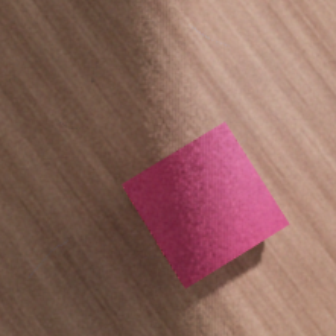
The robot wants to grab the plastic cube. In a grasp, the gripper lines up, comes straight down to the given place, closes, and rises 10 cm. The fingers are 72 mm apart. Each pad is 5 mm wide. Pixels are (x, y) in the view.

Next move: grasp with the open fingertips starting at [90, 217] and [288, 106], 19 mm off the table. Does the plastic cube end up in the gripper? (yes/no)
yes
